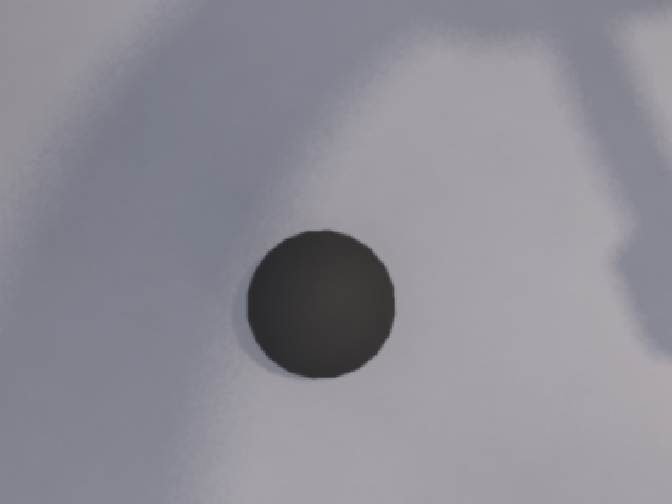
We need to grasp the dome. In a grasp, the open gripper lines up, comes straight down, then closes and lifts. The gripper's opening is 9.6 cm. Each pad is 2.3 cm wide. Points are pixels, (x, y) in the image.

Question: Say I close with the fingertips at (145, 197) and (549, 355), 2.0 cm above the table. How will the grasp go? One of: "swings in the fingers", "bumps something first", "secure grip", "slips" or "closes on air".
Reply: closes on air
